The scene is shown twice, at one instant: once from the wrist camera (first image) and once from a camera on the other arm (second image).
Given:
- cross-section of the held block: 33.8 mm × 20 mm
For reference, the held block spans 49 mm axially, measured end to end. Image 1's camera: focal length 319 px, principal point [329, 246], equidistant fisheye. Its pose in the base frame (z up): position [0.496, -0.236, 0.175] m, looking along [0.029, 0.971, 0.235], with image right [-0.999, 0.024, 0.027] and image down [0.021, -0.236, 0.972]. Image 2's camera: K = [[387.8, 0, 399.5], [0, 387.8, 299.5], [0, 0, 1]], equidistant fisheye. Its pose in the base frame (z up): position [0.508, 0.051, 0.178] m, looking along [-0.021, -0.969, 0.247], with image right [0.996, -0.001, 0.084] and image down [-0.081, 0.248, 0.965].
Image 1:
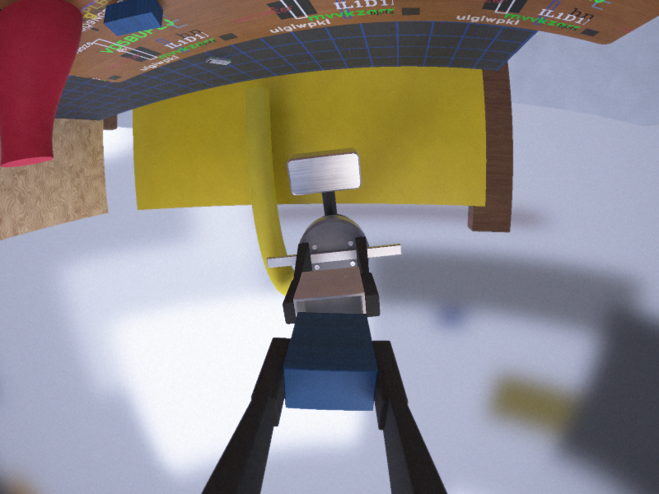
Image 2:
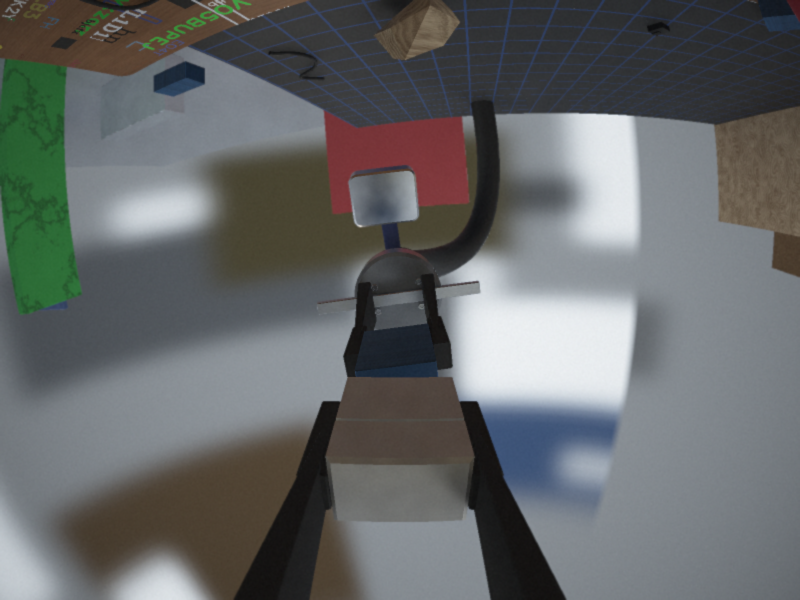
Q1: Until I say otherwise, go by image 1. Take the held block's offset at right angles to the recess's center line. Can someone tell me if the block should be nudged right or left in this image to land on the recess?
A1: It should be nudged left.
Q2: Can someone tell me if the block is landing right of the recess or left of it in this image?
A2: It's landing right of it.
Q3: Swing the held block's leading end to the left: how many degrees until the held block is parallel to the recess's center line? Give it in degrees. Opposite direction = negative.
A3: 0
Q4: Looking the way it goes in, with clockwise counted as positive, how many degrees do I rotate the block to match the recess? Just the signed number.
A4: -8
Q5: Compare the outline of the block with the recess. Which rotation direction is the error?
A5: Clockwise
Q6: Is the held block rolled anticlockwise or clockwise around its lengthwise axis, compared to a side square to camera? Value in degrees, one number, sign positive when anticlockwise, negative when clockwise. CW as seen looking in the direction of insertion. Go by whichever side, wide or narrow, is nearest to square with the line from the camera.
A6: 0
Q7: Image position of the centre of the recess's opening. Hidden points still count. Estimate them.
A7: [331, 316]
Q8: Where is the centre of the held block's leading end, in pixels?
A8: [331, 330]
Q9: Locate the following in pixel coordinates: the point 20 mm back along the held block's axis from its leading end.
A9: [331, 351]
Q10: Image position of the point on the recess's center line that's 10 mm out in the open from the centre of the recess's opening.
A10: [330, 325]
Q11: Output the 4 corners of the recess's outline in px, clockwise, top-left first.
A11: [296, 301], [361, 295], [364, 330], [301, 336]
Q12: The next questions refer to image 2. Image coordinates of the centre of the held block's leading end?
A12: [398, 387]
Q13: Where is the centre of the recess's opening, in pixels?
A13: [400, 405]
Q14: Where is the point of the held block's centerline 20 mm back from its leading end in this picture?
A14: [398, 367]
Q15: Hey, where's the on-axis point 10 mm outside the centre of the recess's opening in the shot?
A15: [400, 393]
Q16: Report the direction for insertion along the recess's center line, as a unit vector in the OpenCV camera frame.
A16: [0.00, 0.25, -0.97]
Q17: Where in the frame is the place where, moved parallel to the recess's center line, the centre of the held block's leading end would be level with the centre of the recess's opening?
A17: [398, 406]
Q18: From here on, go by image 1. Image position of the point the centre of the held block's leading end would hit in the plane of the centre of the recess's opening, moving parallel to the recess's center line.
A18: [332, 317]
